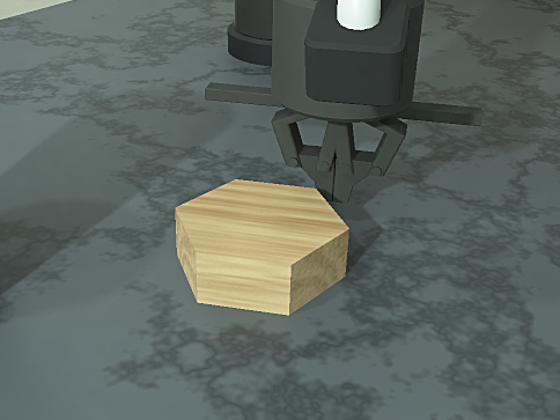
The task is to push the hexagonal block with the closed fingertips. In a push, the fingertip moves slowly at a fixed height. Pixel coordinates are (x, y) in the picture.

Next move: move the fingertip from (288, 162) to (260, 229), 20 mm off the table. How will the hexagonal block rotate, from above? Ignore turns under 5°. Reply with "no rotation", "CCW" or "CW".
no rotation
